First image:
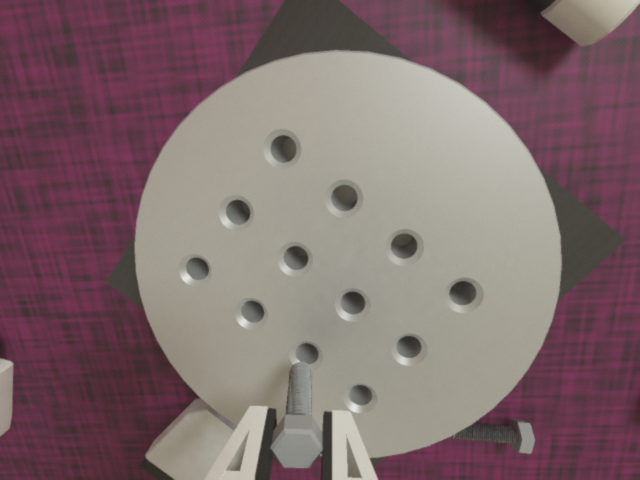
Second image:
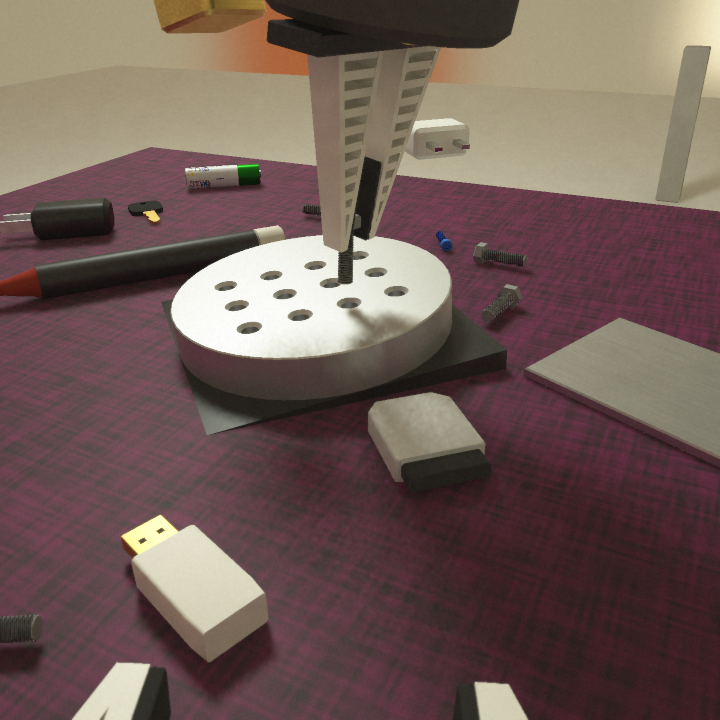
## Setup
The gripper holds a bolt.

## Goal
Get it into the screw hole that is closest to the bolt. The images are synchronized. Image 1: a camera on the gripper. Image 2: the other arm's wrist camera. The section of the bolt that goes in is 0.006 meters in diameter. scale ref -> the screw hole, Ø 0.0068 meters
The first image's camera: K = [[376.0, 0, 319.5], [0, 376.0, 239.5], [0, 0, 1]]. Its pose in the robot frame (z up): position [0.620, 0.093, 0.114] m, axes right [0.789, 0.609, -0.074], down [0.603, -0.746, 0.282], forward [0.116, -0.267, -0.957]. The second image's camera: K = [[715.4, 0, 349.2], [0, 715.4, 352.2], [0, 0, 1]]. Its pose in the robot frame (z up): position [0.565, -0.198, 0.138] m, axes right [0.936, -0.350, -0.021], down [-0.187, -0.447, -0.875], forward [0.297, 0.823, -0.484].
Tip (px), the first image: (301, 371)
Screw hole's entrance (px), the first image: (306, 356)
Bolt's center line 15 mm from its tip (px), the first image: (298, 411)
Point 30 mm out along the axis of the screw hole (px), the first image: (281, 434)
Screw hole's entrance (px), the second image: (349, 302)
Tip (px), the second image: (345, 282)
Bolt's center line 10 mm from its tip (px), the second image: (345, 256)
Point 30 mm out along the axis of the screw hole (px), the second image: (341, 229)
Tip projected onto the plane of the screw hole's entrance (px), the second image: (347, 302)
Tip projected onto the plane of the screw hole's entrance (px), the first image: (306, 353)
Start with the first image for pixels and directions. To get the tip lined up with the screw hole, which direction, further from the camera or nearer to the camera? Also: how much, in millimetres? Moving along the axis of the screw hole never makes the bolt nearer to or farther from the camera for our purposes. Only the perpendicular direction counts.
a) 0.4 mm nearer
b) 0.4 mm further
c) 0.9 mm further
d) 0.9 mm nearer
c
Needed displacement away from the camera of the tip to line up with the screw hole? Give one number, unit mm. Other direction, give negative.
0.9
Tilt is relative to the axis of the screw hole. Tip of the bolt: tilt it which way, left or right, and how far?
9° to the right
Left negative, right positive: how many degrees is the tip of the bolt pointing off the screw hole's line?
-9°
